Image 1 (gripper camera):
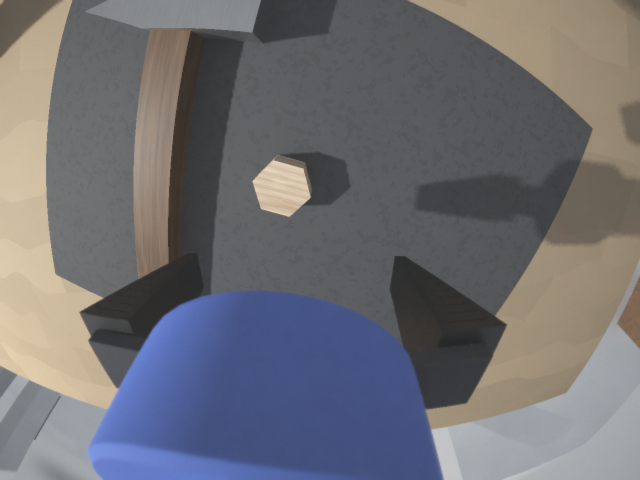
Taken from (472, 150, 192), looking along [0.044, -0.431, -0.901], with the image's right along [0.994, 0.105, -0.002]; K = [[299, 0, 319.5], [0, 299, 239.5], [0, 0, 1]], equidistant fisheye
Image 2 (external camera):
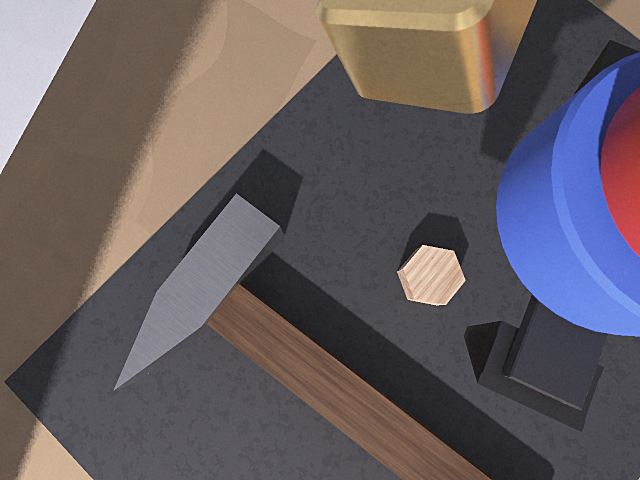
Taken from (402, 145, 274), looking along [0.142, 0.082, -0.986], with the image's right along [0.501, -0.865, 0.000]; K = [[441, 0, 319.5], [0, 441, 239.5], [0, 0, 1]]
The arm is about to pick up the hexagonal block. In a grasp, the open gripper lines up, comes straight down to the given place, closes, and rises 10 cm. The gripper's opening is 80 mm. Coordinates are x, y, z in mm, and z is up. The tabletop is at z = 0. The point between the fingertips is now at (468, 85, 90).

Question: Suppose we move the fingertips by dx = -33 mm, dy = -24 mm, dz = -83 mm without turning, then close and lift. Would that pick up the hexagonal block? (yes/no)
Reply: no

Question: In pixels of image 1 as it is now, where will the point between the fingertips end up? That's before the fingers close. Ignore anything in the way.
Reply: (253, 233)
